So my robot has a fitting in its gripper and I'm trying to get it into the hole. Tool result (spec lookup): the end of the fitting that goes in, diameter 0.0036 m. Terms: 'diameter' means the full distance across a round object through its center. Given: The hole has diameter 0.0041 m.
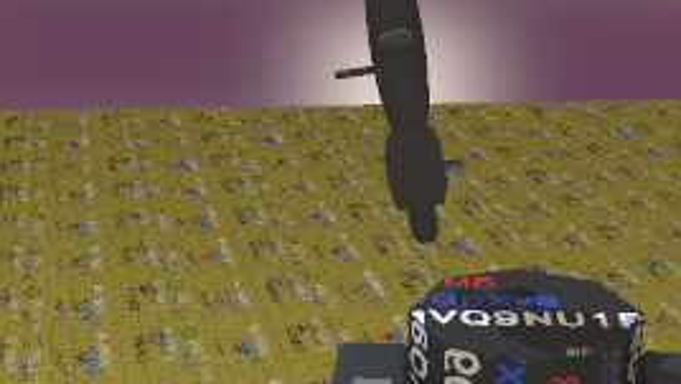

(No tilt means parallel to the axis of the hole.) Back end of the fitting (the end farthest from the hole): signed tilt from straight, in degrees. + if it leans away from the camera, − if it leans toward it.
6°
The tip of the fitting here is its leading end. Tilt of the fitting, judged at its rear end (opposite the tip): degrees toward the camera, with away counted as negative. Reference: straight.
-6°
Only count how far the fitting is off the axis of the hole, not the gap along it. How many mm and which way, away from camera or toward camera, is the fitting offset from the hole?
3 mm away from the camera.
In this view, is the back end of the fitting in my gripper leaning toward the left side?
Yes
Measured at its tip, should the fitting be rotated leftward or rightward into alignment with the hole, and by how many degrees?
Leftward, 10°
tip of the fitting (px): (426, 241)
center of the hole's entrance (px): (520, 293)
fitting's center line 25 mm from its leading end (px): (397, 46)
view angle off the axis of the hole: 69°
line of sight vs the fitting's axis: 77°
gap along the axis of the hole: 6 mm
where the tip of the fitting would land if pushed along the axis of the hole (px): (425, 281)
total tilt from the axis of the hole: 12°
